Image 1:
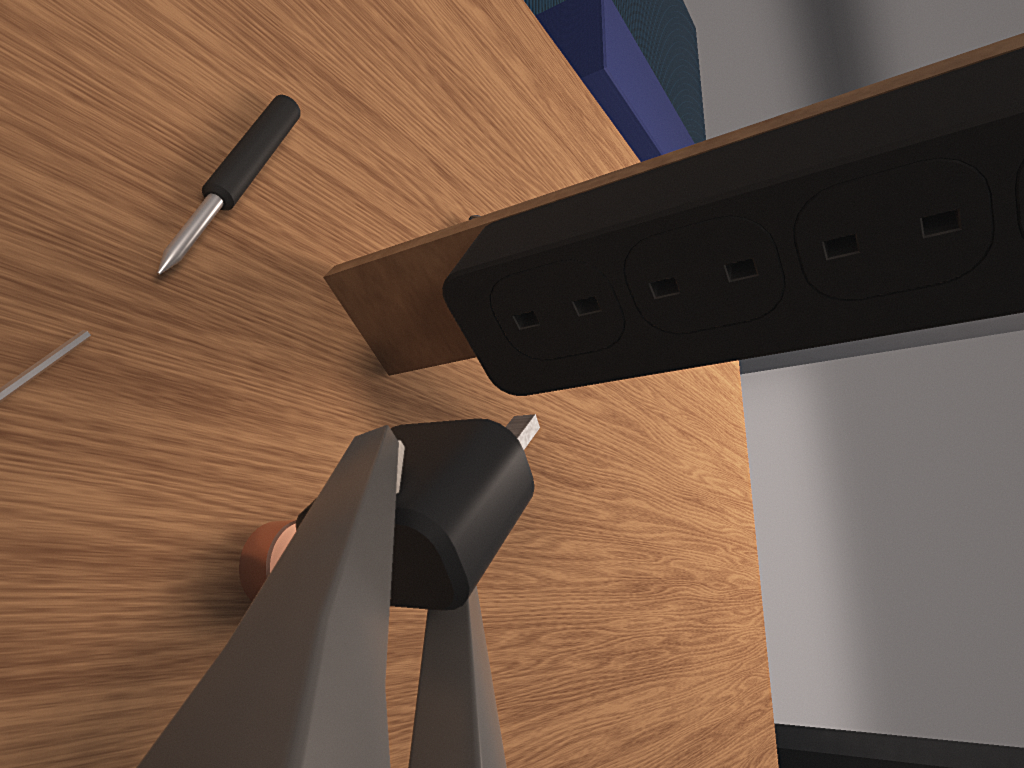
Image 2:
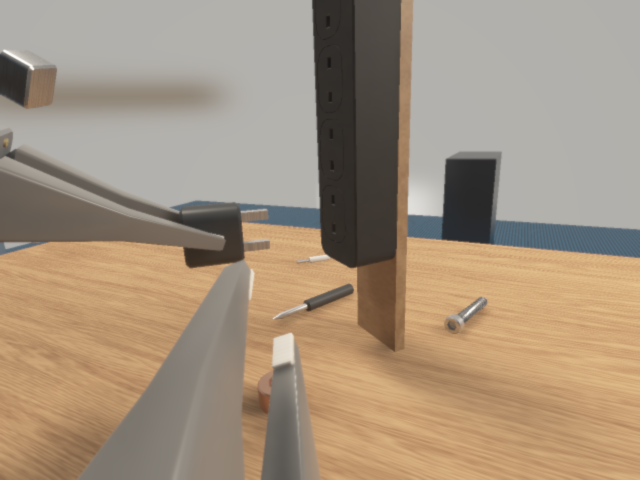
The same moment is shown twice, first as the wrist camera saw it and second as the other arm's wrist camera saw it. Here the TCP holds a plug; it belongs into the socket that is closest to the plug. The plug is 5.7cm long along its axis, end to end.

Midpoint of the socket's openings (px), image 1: (555,313)
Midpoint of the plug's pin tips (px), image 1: (491,423)
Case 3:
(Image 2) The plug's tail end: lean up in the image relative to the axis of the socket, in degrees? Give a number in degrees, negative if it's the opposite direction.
3
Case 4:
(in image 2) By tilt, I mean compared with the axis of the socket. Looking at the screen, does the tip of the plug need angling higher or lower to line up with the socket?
Higher
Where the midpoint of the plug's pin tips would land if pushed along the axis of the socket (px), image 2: (333,218)
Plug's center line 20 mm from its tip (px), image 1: (457,464)
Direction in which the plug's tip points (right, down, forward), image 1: [0.40, -0.45, 0.80]
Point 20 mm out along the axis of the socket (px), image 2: (309,217)
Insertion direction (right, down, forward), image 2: [0.88, -0.16, 0.44]
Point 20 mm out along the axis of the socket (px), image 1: (537,350)
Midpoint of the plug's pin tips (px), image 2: (268,229)
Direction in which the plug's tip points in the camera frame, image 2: [0.96, -0.11, 0.26]
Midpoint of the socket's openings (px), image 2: (333,214)
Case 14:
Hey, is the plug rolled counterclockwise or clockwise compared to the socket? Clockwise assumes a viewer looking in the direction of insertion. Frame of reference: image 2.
Clockwise
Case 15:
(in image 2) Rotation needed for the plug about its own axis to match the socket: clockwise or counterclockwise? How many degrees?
4° counterclockwise
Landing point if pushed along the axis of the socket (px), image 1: (545,315)
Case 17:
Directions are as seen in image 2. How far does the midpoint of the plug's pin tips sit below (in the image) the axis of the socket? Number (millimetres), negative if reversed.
4
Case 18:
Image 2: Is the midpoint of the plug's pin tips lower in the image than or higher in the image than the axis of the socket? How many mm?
4 mm lower
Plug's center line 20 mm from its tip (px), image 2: (239,232)
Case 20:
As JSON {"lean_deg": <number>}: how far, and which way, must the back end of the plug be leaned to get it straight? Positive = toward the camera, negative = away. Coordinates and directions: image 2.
{"lean_deg": 12}
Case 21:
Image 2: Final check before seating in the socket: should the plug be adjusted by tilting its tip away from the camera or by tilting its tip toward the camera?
It should be adjusted by tilting its tip 12° away from the camera.
